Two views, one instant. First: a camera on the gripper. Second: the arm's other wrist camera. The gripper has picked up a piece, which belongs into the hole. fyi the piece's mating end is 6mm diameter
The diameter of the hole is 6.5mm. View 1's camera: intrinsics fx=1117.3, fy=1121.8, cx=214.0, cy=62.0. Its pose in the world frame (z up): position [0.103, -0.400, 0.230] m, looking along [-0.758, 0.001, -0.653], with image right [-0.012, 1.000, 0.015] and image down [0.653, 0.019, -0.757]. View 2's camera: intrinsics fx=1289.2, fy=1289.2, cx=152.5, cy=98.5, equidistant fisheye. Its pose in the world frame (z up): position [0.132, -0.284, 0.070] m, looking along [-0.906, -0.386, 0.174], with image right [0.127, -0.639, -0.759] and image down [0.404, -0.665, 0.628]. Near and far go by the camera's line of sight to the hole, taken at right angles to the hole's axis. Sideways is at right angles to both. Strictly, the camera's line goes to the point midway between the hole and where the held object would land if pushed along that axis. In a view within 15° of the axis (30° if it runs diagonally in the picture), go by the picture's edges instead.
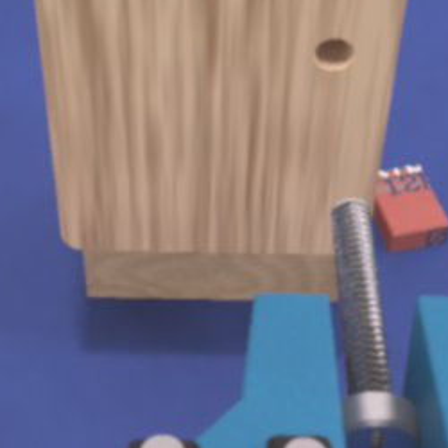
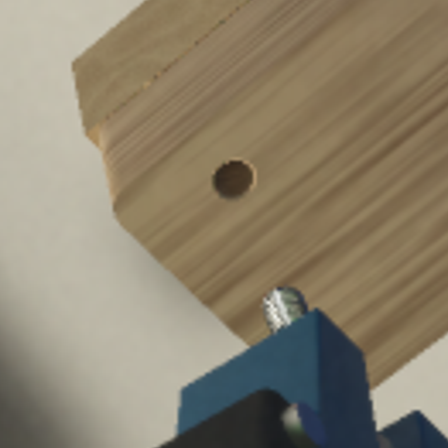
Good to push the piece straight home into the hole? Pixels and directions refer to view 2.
Yes. It's lined up and straight, so push it straight in.
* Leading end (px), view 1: [350, 210]
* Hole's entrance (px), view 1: [334, 54]
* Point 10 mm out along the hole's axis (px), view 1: [338, 93]
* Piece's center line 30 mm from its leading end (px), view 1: [369, 385]
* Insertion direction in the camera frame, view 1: [0.01, -0.65, 0.76]
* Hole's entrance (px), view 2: [234, 179]
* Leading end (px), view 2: [283, 303]
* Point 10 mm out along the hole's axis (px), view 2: [246, 210]
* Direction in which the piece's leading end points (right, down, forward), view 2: [-0.13, -0.40, 0.91]
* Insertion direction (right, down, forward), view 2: [-0.13, -0.40, 0.91]
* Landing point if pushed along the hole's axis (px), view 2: [234, 180]
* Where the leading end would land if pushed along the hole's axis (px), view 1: [333, 54]
